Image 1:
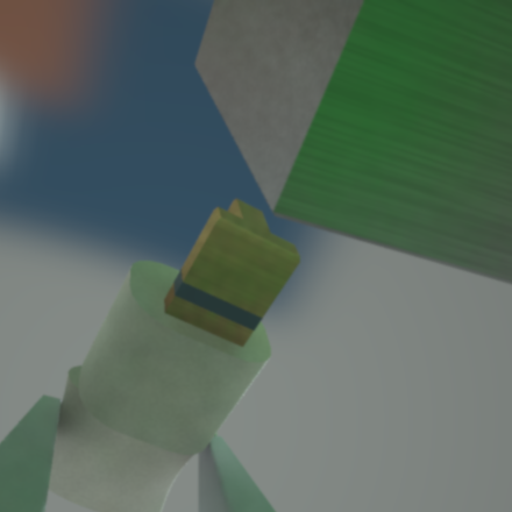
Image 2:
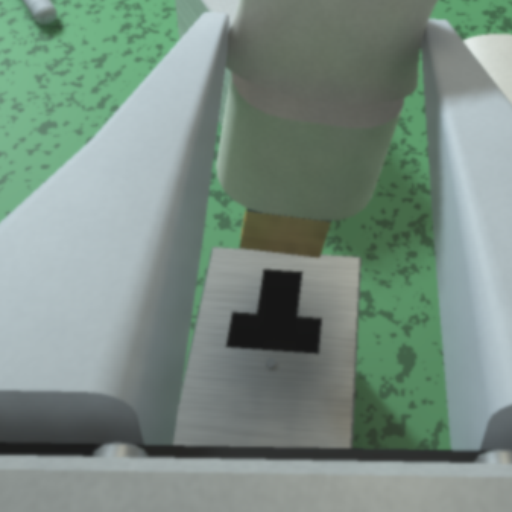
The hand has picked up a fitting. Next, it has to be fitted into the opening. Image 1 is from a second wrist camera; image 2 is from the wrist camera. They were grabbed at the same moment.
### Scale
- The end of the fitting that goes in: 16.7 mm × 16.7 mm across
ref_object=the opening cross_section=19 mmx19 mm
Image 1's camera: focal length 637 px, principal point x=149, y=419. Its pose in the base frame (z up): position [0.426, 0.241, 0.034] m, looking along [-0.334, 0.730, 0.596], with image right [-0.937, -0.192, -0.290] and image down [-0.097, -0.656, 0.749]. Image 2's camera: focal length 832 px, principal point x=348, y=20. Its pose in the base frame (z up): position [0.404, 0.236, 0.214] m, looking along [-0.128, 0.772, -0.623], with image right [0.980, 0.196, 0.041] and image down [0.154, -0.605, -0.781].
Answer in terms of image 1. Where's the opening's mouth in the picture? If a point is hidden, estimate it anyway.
x=314, y=125
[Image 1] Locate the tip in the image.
x=255, y=220
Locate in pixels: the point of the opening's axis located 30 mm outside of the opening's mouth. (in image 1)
x=240, y=296
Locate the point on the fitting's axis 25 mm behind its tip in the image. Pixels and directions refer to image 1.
x=189, y=329
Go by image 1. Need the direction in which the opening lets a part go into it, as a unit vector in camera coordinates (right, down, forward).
[0.29, -0.75, -0.60]
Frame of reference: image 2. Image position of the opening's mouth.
x=277, y=308
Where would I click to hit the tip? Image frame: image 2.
x=282, y=221
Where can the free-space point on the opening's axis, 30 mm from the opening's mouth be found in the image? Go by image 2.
x=276, y=222
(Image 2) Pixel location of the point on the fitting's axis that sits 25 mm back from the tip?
x=301, y=143
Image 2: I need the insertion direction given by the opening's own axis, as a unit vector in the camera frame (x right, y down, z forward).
[-0.04, 0.78, 0.62]
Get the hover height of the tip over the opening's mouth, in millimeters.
19
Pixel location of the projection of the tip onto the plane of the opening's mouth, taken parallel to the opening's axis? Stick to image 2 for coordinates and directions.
x=282, y=274
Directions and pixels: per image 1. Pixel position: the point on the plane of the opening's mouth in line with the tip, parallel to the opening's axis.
x=300, y=110
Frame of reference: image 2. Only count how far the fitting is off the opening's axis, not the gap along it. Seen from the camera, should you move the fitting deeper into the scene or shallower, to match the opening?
Shallower
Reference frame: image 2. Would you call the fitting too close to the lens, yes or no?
No
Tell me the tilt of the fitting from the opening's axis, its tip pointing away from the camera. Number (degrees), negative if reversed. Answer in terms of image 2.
1
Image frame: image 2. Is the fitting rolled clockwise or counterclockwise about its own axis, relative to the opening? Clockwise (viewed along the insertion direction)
Counterclockwise
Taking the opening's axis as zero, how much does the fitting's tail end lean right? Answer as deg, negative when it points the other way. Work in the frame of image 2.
9
